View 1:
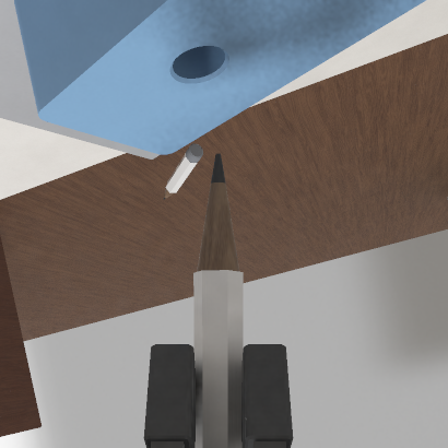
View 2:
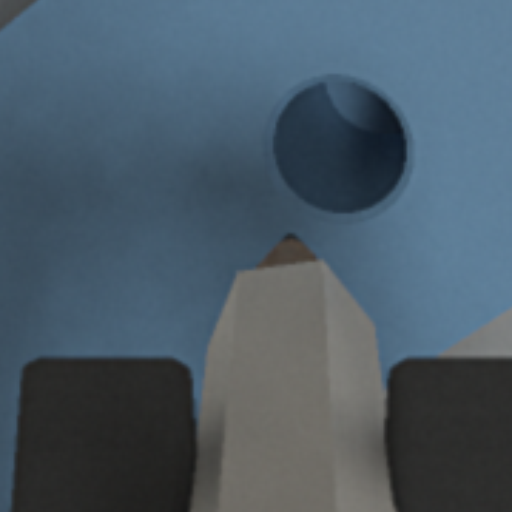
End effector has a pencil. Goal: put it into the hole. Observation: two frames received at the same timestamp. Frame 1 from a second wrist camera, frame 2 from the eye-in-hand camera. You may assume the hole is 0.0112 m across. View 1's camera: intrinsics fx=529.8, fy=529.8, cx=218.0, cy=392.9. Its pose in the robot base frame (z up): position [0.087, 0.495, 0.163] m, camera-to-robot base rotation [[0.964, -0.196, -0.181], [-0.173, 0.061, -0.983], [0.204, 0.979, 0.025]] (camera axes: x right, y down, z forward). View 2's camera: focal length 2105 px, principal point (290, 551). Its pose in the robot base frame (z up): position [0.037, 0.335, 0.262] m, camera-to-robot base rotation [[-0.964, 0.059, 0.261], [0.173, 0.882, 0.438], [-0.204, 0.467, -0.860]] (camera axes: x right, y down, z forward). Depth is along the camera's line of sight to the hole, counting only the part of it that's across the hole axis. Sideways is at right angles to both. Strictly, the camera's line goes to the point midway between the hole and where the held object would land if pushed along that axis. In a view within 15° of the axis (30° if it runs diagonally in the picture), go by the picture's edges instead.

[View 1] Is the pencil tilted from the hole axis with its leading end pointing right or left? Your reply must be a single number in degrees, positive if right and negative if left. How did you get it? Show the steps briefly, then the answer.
Leading end at (218, 154)
50 mm back along its center line: (218, 392)
If it were straight, that would be at (266, 389)
The difference has a component of 49.0 px left
At about 4.66 px/mm, that's 49.0 / 4.66 = 10.5 mm
Its rear end leans asin(10.5 / 50) = 12° that way, so its leading end points right
Answer: 12
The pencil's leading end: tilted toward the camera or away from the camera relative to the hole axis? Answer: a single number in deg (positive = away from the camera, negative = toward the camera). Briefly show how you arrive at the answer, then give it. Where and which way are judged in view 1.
If it were straight, the pencil would be seen about 68° from end-on
It's seen about 73° from end-on
Its rear end leans 73 - 68 = 5° away from the camera, so its leading end points toward the camera
Answer: -5
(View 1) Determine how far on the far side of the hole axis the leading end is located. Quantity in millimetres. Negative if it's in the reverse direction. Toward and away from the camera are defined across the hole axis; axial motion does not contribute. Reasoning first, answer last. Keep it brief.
View 1: leading end at (218, 154), hole at (199, 65)
View 2: leading end at (290, 240), hole at (338, 150)
Let g be the gap along the axis, d the offset away from view 1's camera, and s the offset to the right in view 1
s ≈ 0.1 mm
In view 1 it looks 16.0 mm out along the axis: 0.87 g + 0.5 d = 16.0
In view 2 it looks 7.4 mm out along the axis: 0.35 g - 0.77 d + 0.53 s = 7.4
Solving: g = 18.9 mm, d = -0.9 mm
Answer: -0.9
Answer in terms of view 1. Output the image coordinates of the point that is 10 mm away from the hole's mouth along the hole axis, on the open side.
(209, 113)
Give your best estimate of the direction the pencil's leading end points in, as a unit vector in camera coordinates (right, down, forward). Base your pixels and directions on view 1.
[0.00, -0.99, -0.12]
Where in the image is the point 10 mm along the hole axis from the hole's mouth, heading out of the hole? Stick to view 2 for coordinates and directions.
(314, 189)
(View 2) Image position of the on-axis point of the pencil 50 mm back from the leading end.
(291, 482)
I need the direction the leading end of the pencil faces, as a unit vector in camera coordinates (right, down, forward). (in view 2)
[0.00, -0.39, 0.92]
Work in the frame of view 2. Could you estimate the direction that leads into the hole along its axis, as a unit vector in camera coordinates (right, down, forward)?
[0.20, -0.47, 0.86]
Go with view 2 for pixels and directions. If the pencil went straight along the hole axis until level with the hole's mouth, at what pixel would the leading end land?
(338, 161)
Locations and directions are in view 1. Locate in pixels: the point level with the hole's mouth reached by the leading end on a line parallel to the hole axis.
(199, 63)
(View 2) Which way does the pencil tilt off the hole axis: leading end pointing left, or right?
left
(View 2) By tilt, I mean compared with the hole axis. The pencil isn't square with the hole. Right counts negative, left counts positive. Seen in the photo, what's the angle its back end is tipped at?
-7°
